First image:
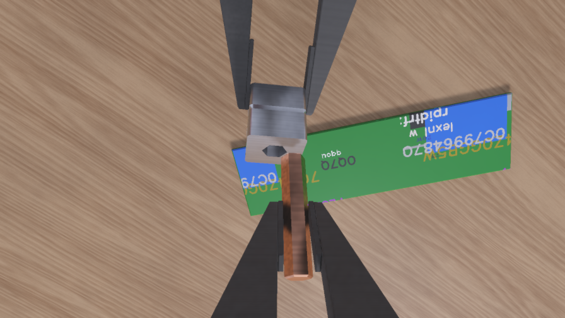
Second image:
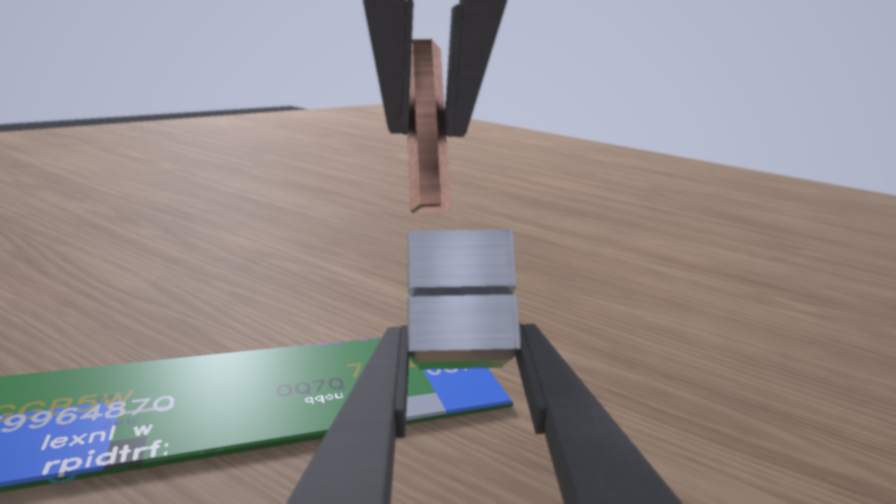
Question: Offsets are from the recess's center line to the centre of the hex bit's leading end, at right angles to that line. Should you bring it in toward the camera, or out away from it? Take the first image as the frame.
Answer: Out away from it
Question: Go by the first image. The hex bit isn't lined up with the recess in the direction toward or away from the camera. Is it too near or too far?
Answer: Too near
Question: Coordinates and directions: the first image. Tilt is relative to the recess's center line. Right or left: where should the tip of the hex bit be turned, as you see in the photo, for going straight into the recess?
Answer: right
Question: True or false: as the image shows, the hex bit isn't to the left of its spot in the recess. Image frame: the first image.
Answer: True
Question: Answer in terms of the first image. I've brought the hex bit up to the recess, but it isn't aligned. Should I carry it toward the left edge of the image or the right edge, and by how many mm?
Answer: The left edge, 6.3 mm
